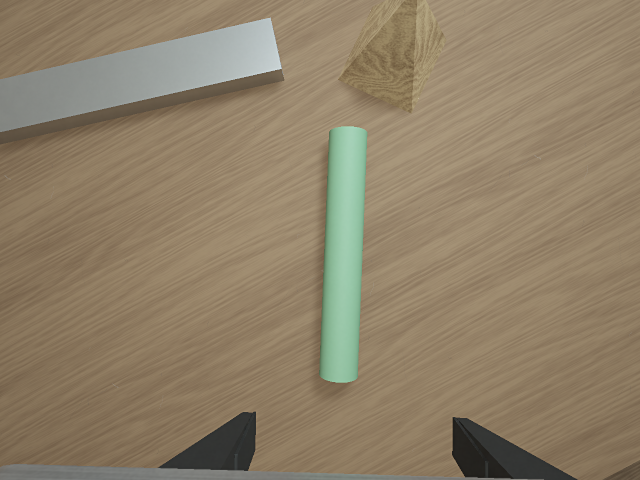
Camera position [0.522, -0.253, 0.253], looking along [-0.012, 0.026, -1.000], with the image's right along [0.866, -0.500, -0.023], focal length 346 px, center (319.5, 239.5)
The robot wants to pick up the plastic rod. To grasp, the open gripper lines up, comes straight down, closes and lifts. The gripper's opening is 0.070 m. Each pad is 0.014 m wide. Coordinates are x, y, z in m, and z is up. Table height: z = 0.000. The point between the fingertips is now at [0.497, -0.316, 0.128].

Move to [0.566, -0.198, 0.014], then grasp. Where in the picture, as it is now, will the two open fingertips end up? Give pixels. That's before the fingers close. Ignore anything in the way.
[292, 144] and [392, 145]

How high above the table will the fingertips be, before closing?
0.014 m

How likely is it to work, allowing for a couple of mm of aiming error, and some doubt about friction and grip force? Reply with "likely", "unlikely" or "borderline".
likely

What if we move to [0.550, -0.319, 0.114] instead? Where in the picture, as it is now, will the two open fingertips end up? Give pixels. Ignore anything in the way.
[383, 353] and [561, 356]

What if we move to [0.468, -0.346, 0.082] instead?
[256, 461] and [398, 465]

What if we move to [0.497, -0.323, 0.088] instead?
[281, 398] and [429, 402]

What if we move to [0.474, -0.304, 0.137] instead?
[175, 445] and [384, 451]

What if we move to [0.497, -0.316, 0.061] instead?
[281, 365] and [408, 368]

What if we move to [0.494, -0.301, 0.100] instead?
[246, 370] and [405, 374]

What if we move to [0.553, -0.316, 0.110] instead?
[383, 339] and [556, 343]
